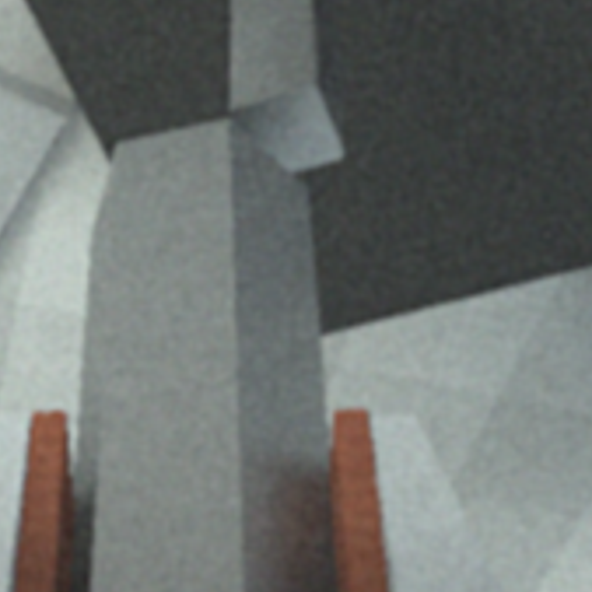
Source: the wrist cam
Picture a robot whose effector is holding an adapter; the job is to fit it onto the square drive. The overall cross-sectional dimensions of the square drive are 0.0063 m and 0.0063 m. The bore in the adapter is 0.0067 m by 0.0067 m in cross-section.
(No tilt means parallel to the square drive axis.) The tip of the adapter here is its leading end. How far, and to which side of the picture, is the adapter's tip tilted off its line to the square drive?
2° to the left
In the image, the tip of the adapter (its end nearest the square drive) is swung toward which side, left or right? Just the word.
left
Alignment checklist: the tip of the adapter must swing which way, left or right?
right
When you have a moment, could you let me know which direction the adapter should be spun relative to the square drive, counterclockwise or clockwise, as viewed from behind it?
Counterclockwise
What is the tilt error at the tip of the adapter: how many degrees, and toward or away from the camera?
2° away from the camera
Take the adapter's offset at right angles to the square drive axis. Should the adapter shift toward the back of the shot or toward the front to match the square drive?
Toward the front
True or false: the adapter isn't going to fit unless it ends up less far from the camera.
True
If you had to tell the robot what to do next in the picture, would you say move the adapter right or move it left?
I'd say move it right.
